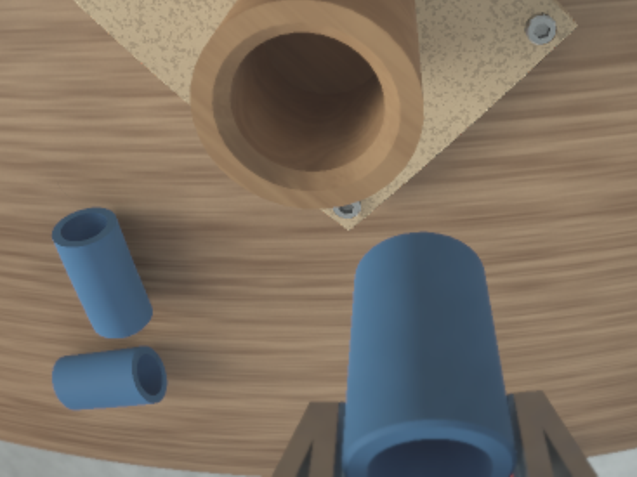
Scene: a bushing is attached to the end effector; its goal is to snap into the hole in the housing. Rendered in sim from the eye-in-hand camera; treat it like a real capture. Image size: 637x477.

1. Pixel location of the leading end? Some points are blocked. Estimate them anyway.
[420, 282]

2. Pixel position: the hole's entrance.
[304, 112]

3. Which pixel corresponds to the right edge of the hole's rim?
[384, 118]

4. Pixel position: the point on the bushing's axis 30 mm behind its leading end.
[429, 465]

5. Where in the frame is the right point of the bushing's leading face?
[484, 284]

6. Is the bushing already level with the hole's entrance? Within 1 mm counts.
no

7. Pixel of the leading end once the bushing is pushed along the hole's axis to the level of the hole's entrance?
[418, 244]

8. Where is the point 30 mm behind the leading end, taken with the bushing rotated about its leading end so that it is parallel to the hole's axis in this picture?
[429, 465]

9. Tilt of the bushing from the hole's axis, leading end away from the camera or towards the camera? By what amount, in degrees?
0 degrees

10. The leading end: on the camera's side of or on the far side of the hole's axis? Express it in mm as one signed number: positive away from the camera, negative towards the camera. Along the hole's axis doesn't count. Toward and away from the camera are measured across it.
20.4
